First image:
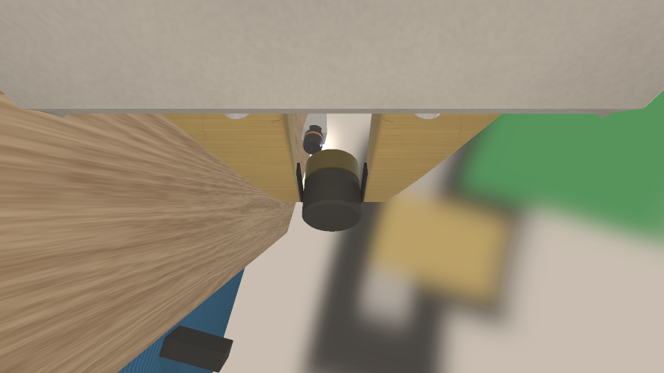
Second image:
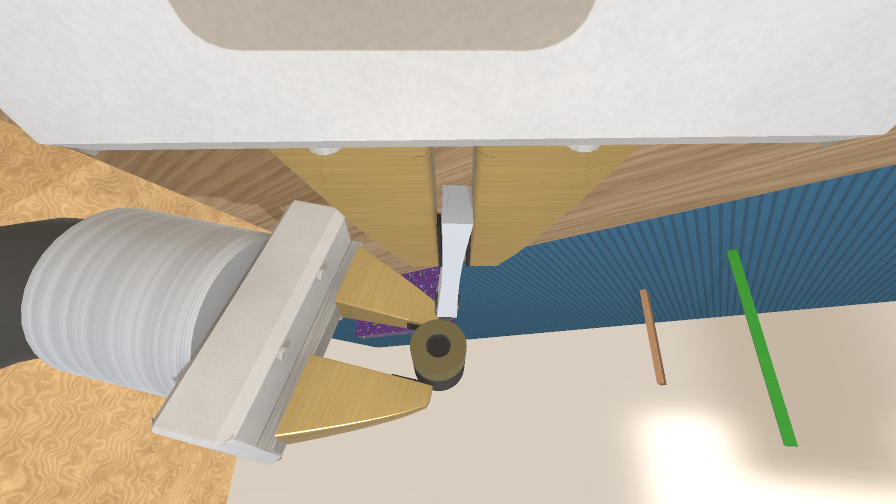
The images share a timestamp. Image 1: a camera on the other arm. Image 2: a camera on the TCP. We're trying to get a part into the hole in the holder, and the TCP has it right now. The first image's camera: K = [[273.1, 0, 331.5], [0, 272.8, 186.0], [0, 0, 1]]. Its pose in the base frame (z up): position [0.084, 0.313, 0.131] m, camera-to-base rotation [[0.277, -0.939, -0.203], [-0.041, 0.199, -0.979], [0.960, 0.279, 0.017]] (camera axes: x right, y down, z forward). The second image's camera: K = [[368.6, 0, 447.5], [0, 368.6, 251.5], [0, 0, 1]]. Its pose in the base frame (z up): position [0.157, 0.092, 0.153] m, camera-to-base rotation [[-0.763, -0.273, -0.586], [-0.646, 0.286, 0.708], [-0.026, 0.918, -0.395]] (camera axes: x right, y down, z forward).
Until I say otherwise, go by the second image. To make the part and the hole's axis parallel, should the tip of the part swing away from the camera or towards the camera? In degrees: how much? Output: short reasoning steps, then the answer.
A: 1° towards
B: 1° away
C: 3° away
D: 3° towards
If it were straight, the part would be seen about 26° from end-on
It's seen about 23° from end-on
Its tail end leans 26 - 23 = 3° towards the camera, so its tip points away from the camera
So: D

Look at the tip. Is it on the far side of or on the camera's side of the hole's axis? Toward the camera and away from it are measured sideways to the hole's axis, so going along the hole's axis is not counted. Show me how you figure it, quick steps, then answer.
The second image: tip at [446, 311], hole at [438, 345]
The first image: tip at [312, 148], hole at [332, 167]
Let g be the gap along the axis, d the offset away from the second image's camera, and s the offset to the right in the second image
s ≈ 3.1 mm
In the second image it looks 11.9 mm out along the axis: 0.36 g + 0.93 d - 0.03 s = 11.9
In the first image it looks 8.4 mm out along the axis: 0.76 g + 0.15 d - 0.63 s = 8.4
Solving: g = 12.0 mm, d = 8.3 mm
So: far side

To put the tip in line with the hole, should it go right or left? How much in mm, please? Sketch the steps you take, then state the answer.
Tip at [446, 311], hole at [438, 345]
Gap along the axis ≈ 11.9 mm
Pushed straight in, it lands at [446, 324]
Its miss has a component of 8.1 px right
Scale that way ≈ 2.61 px/mm
Offset = 8.1 / 2.61 = 3.1 mm
So: left, 3.1 mm

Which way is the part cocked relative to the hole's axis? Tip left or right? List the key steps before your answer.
Tip at [446, 311]
50 mm back along its center line: [454, 232]
If it were straight, that would be at [445, 222]
The difference has a component of 8.1 px right
At about 3.98 px/mm, that's 8.1 / 3.98 = 2.0 mm
Its tail end leans asin(2.0 / 50) = 2° that way, so its tip points left
So: left

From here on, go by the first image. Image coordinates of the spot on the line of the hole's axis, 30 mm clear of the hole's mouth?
[332, 119]

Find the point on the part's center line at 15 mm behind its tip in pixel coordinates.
[315, 126]

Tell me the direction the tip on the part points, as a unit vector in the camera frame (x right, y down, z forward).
[-0.05, 0.77, -0.64]

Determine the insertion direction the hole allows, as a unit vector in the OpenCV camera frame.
[0.00, 0.80, -0.60]

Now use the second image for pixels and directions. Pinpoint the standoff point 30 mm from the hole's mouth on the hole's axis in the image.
[436, 309]

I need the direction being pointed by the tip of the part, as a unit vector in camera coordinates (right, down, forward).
[-0.05, 0.53, 0.85]

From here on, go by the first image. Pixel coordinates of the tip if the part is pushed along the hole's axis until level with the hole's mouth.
[310, 169]

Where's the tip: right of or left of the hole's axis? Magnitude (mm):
left, 8.7 mm
